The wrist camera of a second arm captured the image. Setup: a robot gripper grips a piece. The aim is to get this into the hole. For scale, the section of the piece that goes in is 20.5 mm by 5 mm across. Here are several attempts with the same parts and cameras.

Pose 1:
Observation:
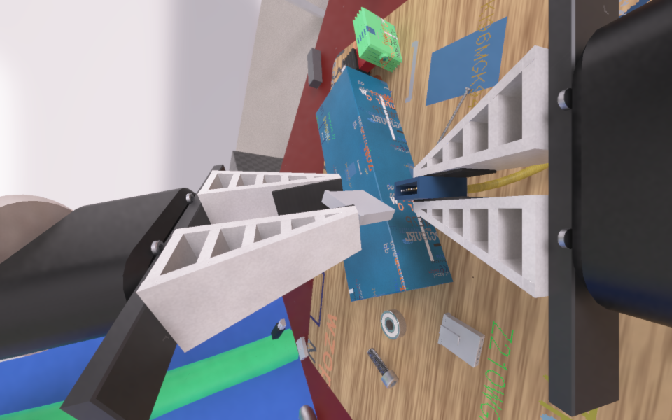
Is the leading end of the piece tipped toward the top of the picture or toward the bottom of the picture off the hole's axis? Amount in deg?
up, 3.0°
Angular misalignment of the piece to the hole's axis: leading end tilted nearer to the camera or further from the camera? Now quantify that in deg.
further, 32.7°
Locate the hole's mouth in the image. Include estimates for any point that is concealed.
[405, 189]

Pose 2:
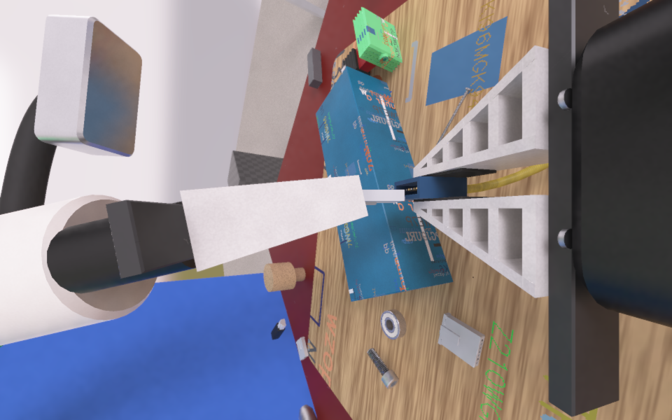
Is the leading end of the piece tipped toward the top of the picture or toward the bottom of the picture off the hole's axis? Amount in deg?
up, 0.9°
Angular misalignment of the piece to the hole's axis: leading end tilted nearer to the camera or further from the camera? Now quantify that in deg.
nearer, 11.8°
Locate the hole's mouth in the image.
[405, 189]

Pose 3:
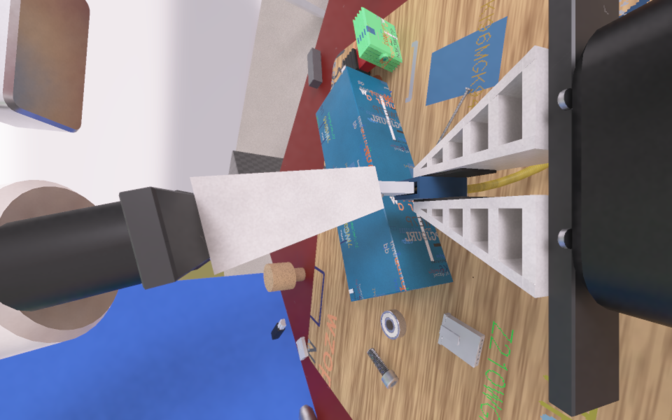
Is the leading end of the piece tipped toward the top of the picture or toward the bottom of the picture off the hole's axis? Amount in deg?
0.0°
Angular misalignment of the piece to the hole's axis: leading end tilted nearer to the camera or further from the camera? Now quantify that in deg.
0.0°
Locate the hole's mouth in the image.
[405, 189]

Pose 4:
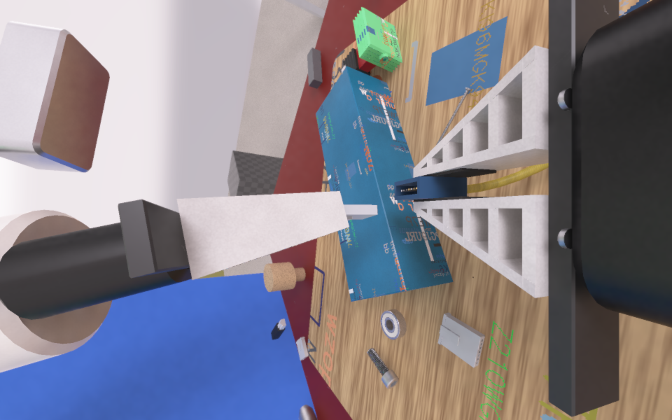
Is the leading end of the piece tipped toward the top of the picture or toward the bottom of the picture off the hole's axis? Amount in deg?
down, 0.3°
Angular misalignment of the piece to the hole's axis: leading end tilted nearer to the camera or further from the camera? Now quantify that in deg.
further, 4.0°
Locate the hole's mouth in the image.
[405, 189]

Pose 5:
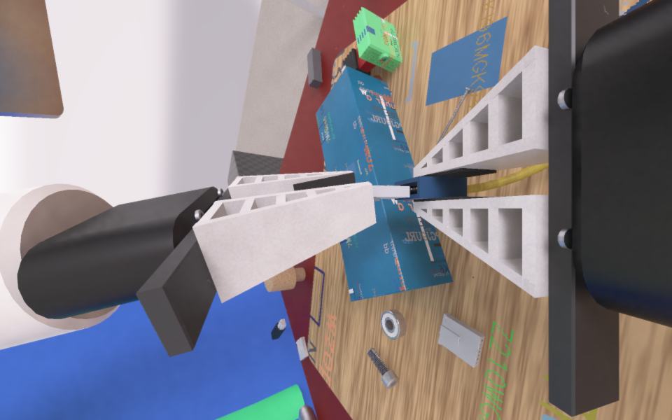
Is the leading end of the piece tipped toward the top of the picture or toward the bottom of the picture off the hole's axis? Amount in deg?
0.0°
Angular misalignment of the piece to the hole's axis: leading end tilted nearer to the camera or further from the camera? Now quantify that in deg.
0.0°
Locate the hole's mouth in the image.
[405, 189]

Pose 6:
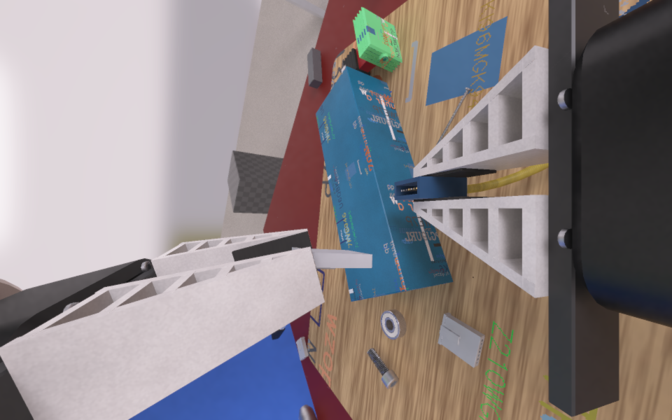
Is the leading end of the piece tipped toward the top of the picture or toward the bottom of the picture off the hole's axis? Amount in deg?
down, 5.2°
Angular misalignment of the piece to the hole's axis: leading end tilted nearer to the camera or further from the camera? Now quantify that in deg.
further, 12.0°
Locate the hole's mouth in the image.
[405, 189]

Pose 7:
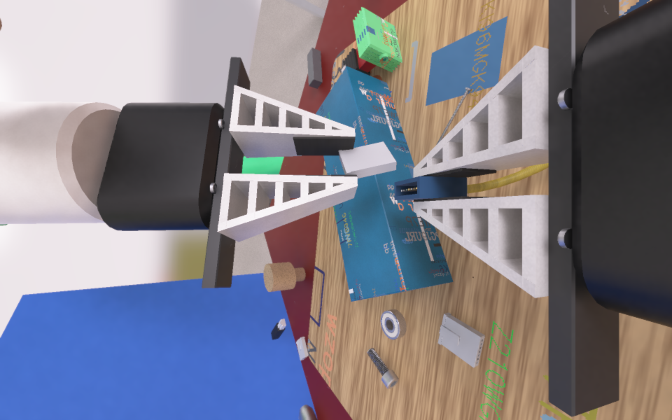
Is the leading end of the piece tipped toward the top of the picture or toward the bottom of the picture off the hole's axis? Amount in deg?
up, 14.2°
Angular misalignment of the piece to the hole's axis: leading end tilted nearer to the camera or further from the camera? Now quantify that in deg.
nearer, 8.0°
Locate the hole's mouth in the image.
[405, 189]
